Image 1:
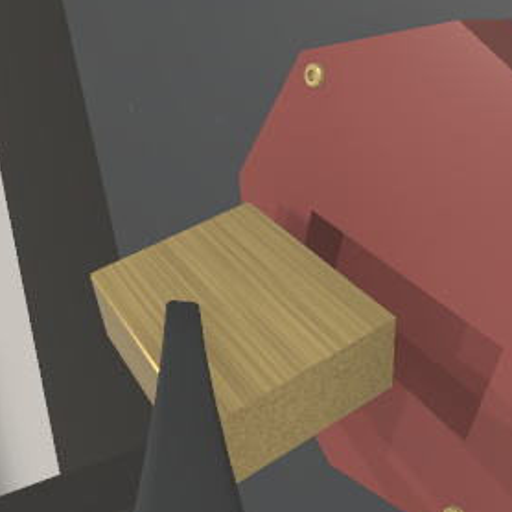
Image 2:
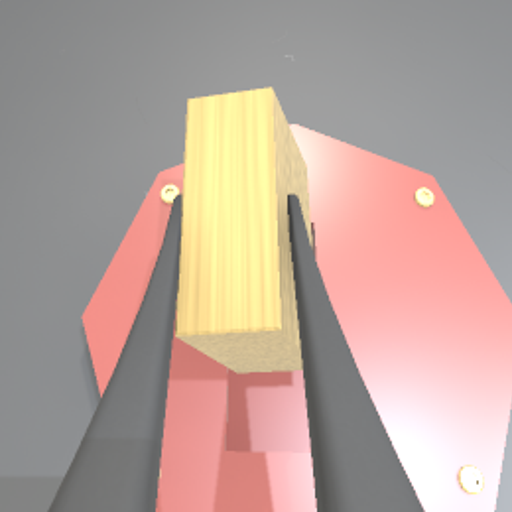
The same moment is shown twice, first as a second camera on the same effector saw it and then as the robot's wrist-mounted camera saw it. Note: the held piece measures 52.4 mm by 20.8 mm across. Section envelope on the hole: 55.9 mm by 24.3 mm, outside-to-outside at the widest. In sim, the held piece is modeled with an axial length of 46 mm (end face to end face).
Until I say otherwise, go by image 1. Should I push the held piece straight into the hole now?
No. Swing the held piece's tail end 11° toward the top of the picture and 11° nearer to the camera, pivoting on its leading end. Move the held piece 0.010 m toward the bottom of the picture and 0.010 m nearer to the camera. Then guide it straight in.
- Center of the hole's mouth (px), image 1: (380, 313)
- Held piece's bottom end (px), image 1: (314, 284)
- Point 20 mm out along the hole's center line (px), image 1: (312, 334)
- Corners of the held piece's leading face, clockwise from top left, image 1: (251, 203), (395, 316), (392, 382), (257, 261)
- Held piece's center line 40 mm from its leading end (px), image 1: (169, 361)
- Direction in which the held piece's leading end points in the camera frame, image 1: [0.87, -0.37, 0.33]
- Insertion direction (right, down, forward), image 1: [0.87, -0.14, 0.47]
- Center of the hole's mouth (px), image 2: (274, 326)
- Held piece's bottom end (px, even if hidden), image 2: (275, 262)
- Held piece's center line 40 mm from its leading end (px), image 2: (235, 208)
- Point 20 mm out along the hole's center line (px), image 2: (278, 307)
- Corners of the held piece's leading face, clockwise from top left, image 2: (239, 176), (305, 169), (318, 367), (239, 371)
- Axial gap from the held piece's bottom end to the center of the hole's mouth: 0.007 m
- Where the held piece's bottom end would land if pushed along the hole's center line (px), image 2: (273, 270)
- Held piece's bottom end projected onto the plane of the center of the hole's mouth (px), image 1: (338, 278)
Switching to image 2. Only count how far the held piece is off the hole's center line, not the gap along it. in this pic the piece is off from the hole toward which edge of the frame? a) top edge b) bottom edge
a
